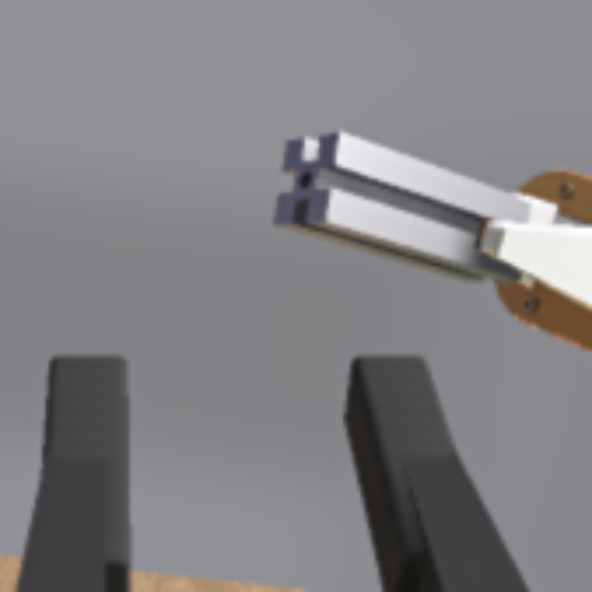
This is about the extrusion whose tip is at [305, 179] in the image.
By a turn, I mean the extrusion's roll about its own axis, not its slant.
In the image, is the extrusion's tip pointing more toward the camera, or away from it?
toward

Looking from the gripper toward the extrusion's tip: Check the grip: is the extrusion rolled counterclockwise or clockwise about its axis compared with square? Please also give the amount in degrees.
clockwise, 15°
